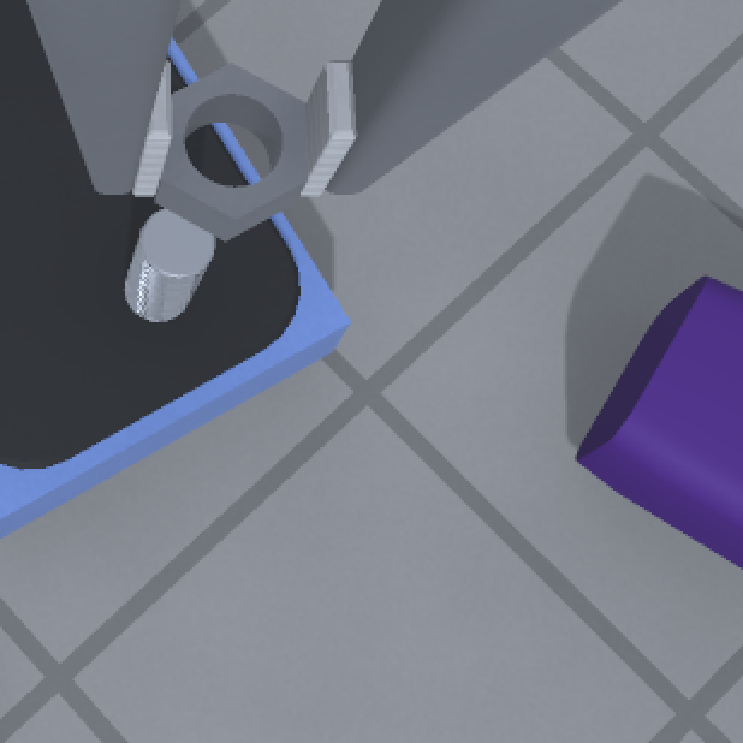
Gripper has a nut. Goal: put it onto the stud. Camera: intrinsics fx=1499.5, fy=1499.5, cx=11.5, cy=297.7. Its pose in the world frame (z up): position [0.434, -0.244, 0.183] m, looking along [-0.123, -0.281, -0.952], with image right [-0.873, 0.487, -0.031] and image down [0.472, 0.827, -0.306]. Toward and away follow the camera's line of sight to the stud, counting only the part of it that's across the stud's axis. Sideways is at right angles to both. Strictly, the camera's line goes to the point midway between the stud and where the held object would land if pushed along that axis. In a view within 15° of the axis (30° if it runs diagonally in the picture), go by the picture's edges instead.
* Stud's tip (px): (178, 240)
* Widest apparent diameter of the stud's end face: 75 px
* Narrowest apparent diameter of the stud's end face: 70 px
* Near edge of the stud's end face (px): (164, 273)
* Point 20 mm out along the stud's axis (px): (203, 179)
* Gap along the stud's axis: 16.8 mm
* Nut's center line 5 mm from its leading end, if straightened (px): (231, 148)
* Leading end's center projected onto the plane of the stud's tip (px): (199, 219)

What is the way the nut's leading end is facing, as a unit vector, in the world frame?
[0.00, -0.06, -1.00]

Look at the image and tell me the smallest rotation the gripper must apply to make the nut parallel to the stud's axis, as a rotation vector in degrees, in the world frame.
[-1, 0, 0]

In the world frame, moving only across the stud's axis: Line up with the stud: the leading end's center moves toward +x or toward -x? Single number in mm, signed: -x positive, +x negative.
-3.1

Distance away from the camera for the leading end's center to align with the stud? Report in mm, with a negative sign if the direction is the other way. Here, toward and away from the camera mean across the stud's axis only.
-3.1

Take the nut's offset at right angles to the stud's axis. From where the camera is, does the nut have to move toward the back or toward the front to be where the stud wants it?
front
